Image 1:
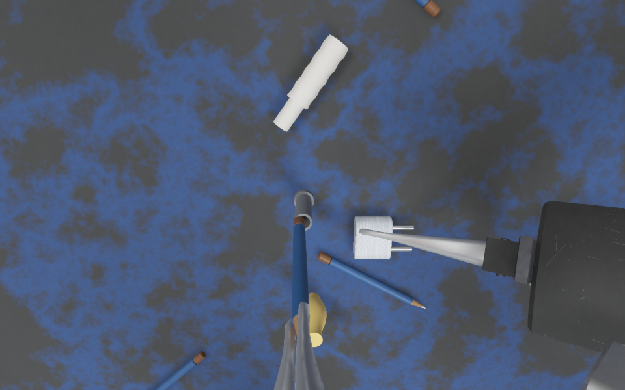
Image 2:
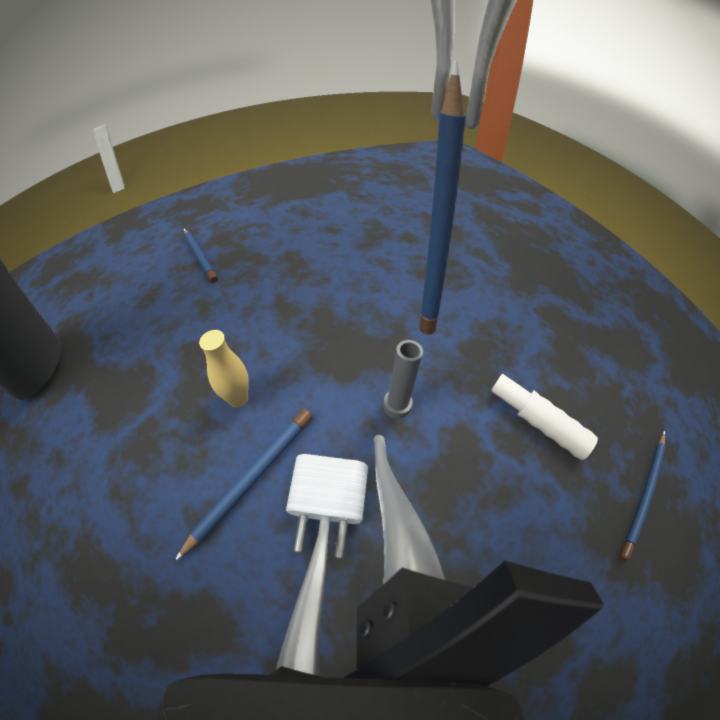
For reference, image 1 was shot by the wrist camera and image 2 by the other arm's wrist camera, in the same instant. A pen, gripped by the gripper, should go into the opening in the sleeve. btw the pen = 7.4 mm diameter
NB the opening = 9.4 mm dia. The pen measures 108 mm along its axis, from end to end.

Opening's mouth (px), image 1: x=303, y=222
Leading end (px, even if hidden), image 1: x=299, y=220
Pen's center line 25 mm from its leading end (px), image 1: x=299, y=239
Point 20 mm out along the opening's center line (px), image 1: x=302, y=234
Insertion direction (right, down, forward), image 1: [0.00, -0.29, 0.96]
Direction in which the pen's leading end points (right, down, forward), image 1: [-0.03, -0.35, 0.93]
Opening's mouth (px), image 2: x=409, y=350
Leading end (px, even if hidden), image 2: x=427, y=329
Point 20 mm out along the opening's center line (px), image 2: x=416, y=320
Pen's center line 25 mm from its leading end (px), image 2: x=433, y=287
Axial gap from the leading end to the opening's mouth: 12 mm
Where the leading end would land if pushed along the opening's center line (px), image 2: x=422, y=347
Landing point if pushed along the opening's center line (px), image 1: x=299, y=214

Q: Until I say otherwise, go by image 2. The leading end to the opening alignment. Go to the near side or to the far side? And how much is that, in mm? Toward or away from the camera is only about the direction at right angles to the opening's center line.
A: 4 mm to the near side

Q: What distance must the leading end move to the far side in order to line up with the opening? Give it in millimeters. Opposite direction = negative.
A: -4

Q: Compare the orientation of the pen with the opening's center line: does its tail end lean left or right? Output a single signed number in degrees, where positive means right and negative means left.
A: -4

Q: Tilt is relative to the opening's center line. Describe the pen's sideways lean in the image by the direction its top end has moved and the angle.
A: Left, 4°

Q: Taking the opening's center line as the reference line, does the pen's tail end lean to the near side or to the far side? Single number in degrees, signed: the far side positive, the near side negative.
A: -2

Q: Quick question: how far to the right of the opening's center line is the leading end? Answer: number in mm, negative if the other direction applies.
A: 6

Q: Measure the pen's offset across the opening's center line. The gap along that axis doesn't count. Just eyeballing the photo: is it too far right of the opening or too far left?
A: It's too far right.

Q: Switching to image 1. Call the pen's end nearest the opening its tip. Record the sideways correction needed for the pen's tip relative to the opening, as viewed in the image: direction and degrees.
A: Right, 2°

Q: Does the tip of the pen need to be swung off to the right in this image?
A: Yes.
